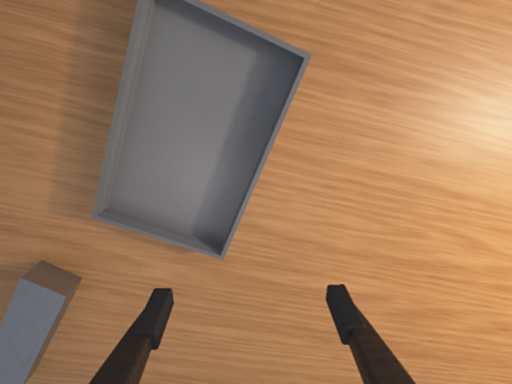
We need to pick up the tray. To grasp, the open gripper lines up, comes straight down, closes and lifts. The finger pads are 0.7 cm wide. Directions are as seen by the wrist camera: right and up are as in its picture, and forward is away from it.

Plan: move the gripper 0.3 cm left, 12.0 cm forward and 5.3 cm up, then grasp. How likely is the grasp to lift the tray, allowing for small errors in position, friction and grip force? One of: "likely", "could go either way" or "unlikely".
likely
